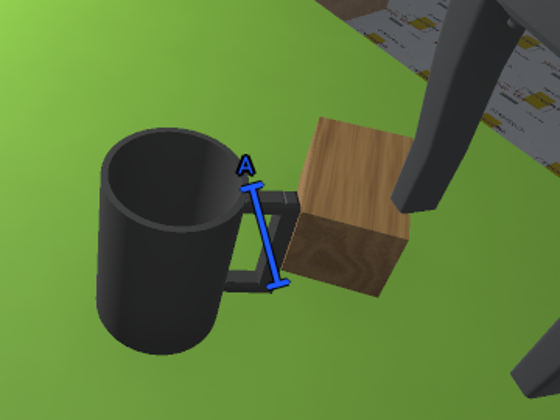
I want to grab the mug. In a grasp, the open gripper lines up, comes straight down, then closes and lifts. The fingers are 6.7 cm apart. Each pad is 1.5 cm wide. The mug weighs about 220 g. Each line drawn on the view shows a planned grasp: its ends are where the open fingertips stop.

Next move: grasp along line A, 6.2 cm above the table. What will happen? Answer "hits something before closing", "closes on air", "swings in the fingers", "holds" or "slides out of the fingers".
holds
